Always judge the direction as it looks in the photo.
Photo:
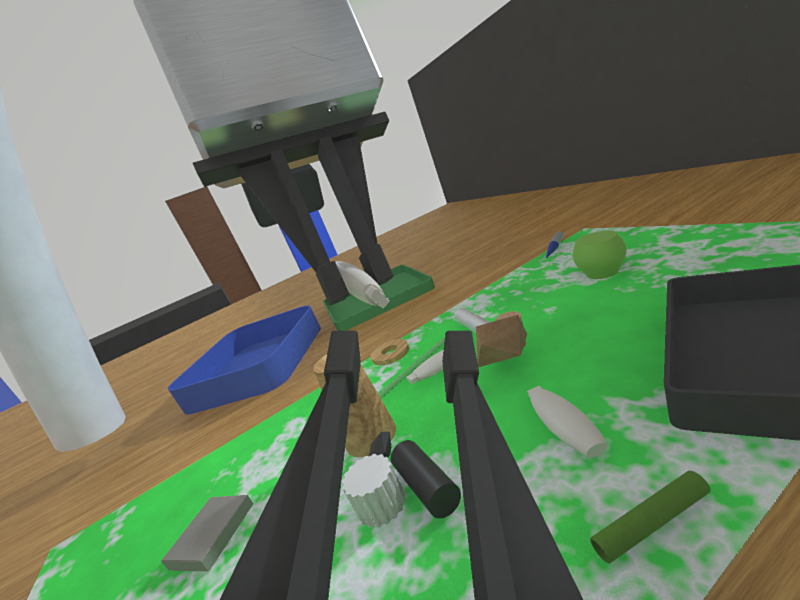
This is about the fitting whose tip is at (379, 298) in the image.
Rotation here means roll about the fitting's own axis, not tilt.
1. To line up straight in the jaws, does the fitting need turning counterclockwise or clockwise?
Clockwise

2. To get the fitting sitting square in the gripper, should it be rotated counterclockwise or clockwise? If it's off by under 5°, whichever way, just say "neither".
Clockwise
